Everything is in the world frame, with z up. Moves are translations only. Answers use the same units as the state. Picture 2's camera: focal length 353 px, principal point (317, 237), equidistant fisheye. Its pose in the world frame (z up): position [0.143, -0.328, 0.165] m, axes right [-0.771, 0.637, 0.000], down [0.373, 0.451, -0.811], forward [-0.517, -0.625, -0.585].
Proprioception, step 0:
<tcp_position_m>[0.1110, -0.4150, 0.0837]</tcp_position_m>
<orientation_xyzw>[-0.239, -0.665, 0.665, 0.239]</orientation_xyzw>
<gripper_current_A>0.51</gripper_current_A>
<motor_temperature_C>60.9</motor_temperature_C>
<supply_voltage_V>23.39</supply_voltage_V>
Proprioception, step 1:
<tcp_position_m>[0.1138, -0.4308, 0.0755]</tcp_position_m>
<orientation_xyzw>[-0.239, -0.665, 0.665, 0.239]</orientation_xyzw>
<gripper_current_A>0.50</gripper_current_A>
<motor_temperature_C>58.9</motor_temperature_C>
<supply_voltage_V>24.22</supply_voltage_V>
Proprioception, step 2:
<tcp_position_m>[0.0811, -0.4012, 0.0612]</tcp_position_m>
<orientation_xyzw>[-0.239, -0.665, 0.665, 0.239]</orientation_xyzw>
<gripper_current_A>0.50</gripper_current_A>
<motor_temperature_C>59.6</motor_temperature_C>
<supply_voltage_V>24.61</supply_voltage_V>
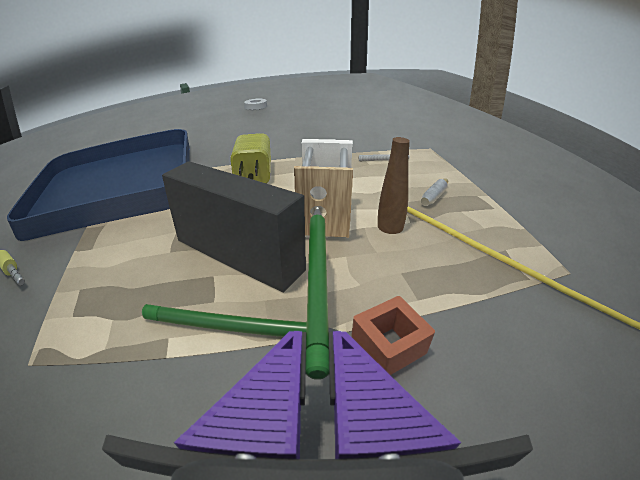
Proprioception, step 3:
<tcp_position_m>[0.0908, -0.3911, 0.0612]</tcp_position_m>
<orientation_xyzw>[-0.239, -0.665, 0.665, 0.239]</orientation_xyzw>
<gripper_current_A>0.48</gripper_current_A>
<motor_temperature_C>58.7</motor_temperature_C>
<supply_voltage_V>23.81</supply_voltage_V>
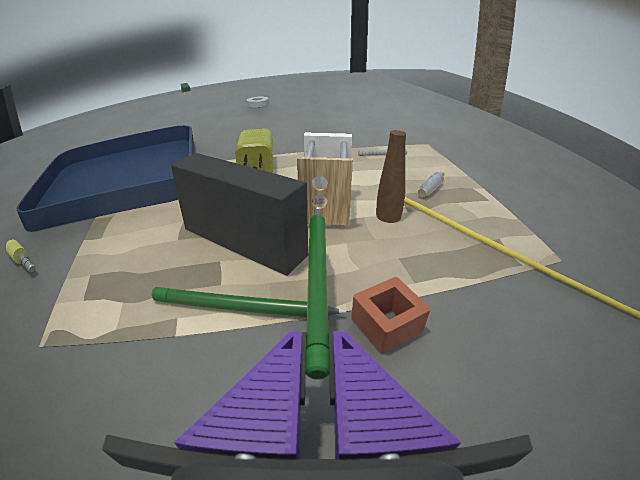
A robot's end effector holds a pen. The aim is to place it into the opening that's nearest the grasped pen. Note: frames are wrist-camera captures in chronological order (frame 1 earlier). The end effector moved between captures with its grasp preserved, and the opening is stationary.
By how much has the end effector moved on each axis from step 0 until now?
[-0.0202, 0.0239, -0.0225]
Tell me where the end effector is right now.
[0.0908, -0.3911, 0.0612]
